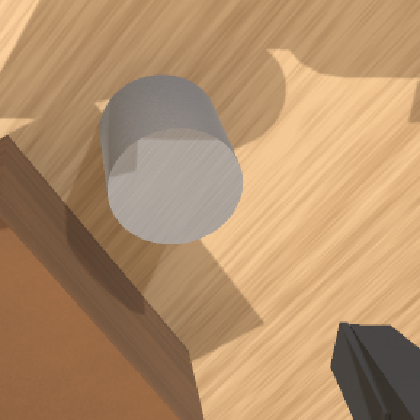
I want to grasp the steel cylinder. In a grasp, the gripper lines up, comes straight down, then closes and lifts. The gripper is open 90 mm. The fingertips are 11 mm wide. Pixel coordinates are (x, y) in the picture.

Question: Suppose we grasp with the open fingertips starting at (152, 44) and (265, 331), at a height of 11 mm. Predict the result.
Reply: It's held firmly, and lifts cleanly.
